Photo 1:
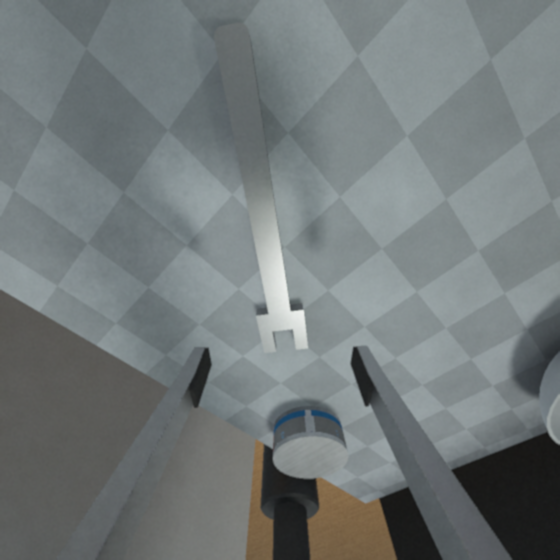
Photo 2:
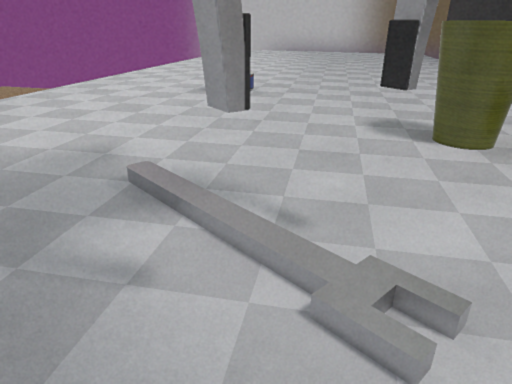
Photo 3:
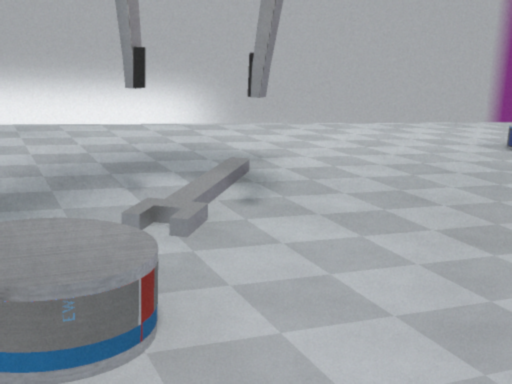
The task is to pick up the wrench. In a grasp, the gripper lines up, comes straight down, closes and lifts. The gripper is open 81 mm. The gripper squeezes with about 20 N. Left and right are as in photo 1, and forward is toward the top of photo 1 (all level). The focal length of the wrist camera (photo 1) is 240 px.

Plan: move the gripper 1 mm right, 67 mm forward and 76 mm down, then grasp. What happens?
It's held firmly, and lifts cleanly.
